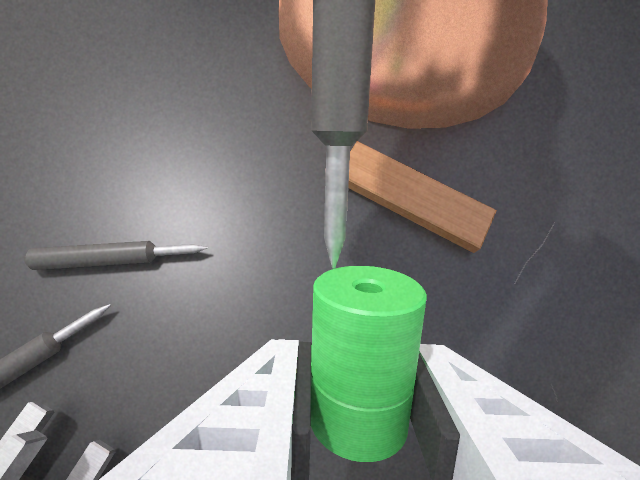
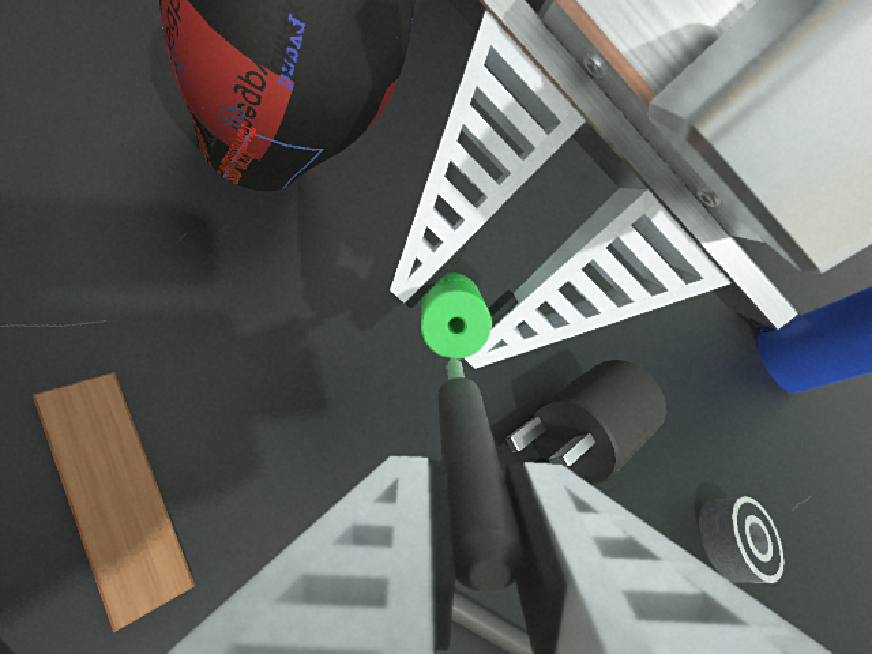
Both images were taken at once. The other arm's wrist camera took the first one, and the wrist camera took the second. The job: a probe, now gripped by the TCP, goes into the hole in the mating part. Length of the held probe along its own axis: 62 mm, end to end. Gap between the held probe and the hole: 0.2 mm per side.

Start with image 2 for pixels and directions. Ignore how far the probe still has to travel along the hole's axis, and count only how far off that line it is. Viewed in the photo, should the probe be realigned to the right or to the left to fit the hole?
Right

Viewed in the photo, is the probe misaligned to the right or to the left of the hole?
Left

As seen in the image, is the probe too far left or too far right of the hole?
Too far left

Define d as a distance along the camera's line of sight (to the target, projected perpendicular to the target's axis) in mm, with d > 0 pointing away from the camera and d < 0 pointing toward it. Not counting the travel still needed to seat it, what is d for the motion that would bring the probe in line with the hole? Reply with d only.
-7.2
